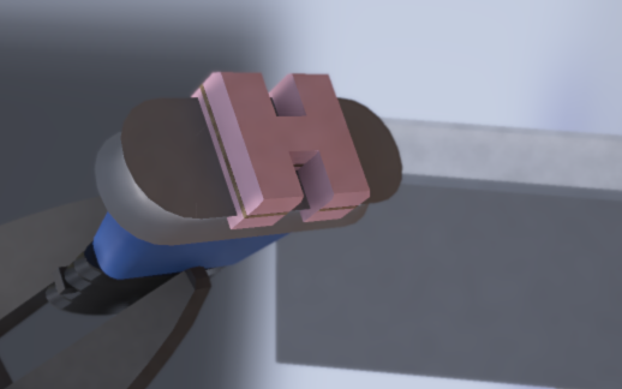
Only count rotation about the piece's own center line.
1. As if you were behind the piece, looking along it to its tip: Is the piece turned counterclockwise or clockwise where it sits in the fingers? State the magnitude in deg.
11° counterclockwise

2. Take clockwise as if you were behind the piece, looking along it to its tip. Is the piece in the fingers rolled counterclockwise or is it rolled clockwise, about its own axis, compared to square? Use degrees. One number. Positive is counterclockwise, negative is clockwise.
11

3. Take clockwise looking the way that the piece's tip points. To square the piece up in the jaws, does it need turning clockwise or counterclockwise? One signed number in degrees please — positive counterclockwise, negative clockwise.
-11

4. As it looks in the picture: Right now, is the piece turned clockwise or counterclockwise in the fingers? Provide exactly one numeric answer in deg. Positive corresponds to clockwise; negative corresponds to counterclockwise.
11

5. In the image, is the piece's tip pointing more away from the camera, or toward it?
toward
